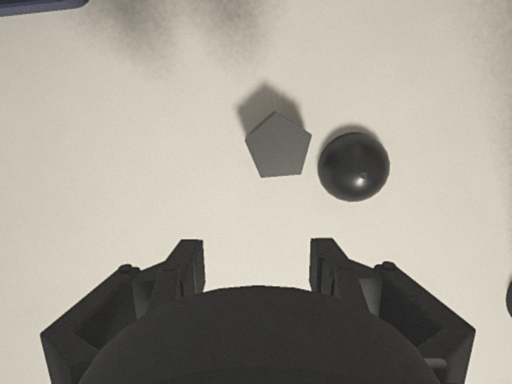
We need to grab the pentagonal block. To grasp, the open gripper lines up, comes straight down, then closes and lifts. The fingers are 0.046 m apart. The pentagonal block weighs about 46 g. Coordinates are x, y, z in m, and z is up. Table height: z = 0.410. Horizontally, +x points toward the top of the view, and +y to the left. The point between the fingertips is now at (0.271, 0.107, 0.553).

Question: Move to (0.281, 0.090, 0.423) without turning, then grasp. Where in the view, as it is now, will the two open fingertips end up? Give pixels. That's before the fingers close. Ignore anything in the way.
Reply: (249, 172) and (305, 171)

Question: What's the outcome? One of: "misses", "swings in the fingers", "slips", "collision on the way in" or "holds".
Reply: holds
